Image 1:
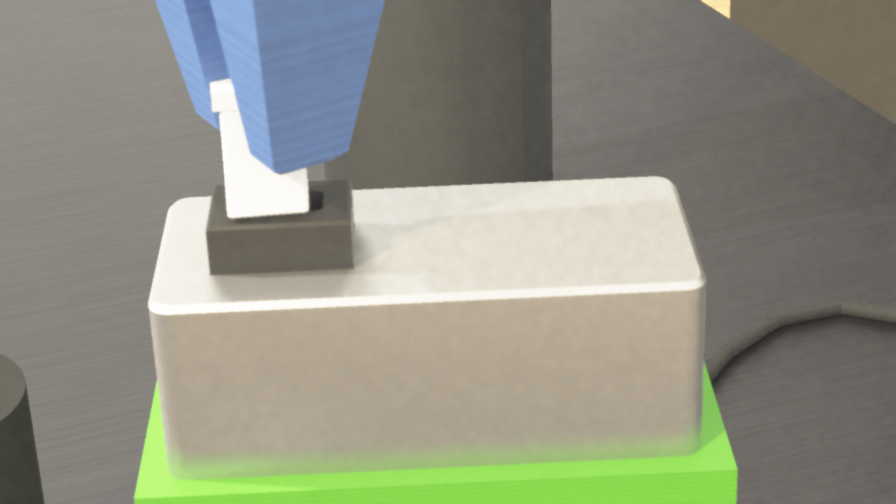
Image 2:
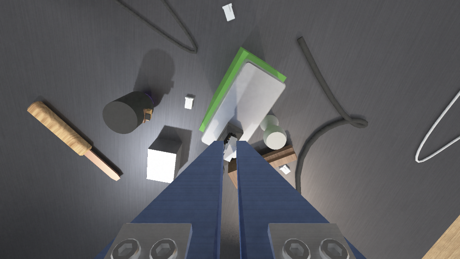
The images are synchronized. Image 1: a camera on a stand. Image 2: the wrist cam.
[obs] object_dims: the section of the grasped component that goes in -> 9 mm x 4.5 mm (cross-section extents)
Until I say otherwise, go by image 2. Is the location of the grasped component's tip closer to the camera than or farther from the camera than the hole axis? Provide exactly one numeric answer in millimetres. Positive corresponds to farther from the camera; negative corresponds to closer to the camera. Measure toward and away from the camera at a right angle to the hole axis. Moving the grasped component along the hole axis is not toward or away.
2
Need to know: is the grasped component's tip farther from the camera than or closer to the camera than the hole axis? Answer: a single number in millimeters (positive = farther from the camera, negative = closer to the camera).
2
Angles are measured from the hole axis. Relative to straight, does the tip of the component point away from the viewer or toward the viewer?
away
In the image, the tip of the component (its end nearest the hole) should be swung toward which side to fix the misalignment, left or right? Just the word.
left
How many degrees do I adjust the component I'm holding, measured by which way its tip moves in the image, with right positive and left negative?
-4°
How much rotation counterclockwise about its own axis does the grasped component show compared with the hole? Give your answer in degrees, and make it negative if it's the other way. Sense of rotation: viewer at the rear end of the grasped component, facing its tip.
6
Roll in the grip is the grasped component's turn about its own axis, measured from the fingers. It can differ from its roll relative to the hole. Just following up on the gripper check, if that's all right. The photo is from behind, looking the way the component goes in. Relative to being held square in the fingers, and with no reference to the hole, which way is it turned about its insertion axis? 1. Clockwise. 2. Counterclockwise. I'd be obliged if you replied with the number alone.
1
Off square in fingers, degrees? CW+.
+24°
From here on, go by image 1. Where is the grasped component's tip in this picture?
[268, 209]
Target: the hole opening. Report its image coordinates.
[280, 202]
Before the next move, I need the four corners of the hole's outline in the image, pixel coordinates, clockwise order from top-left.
[238, 194], [323, 190], [322, 210], [235, 214]
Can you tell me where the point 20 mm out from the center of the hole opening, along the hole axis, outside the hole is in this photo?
[266, 36]
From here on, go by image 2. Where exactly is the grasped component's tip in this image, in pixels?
[231, 142]
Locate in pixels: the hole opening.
[229, 139]
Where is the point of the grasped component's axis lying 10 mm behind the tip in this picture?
[230, 149]
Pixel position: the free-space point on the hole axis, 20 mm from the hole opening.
[228, 155]
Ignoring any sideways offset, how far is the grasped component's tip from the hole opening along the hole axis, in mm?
0 mm
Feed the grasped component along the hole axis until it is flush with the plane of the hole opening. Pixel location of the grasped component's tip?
[231, 142]
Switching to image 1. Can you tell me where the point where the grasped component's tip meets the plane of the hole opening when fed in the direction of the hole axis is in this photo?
[268, 212]
